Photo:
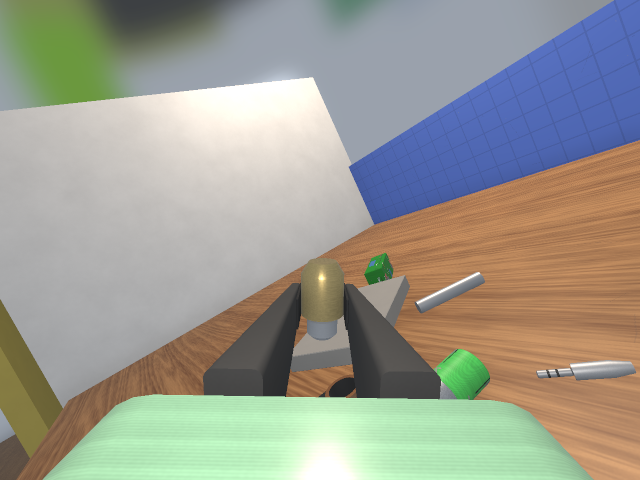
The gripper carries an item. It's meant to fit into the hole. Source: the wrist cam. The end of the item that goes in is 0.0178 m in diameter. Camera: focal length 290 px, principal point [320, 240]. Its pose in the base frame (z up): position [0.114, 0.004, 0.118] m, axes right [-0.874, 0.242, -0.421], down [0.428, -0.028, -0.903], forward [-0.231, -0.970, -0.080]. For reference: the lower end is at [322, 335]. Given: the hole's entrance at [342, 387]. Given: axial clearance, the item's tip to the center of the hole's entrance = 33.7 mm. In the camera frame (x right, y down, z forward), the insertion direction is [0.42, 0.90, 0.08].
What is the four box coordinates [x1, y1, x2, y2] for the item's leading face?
[311, 330, 332, 340]
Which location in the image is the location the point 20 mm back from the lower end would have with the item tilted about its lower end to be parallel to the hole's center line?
[307, 305]
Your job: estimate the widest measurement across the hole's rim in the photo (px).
31
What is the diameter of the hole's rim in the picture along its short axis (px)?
17
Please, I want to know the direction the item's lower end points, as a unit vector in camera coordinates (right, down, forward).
[-0.01, 0.99, 0.16]
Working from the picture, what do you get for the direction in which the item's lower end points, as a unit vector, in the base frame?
[0.39, -0.18, -0.90]
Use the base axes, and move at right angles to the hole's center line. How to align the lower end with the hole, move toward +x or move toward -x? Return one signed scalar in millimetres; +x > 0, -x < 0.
2.5
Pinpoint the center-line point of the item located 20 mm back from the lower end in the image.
[322, 303]
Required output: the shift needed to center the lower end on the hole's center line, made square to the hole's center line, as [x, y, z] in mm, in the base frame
[2.5, 1.4, 0.0]
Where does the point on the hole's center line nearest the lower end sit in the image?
[318, 338]
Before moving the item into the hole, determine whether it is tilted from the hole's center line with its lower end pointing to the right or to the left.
left
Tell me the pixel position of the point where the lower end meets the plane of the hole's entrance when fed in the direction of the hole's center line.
[345, 384]
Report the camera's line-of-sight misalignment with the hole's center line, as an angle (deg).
59
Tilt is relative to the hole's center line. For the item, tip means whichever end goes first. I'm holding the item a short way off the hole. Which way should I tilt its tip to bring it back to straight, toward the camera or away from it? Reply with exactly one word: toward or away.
toward
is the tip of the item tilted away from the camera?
yes
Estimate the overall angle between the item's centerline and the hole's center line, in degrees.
26
